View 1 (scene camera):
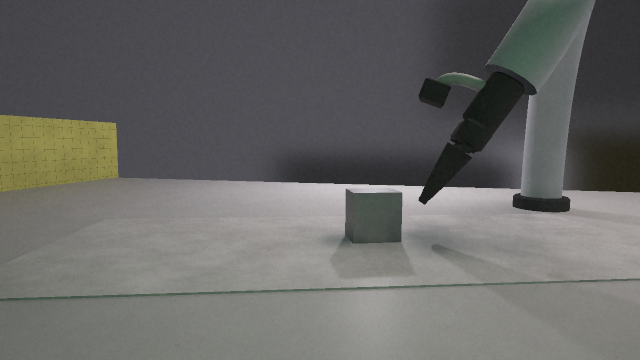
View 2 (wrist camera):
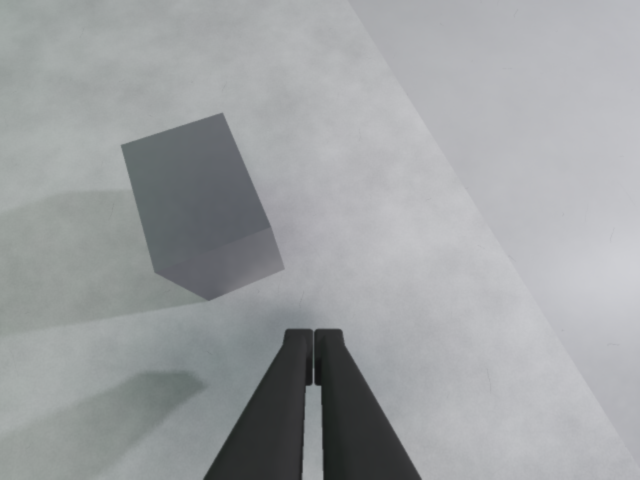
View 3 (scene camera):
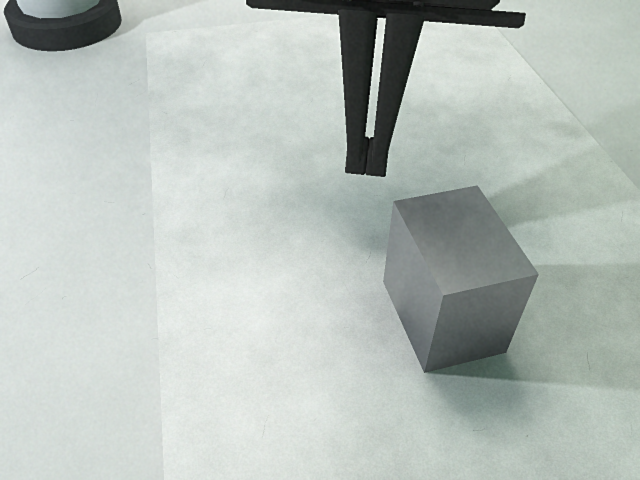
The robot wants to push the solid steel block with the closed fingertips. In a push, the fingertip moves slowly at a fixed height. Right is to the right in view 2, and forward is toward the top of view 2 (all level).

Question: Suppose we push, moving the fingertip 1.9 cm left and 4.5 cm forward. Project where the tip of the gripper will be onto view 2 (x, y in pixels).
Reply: (268, 228)

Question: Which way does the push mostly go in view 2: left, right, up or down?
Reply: up

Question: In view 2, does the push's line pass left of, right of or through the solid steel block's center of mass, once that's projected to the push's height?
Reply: Right of it

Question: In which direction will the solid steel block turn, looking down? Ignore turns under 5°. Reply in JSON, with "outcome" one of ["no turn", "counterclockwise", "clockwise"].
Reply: {"outcome": "counterclockwise"}

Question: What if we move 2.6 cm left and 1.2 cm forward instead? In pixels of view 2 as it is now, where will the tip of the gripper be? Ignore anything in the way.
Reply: (245, 308)

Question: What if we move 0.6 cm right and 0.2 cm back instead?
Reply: (331, 347)
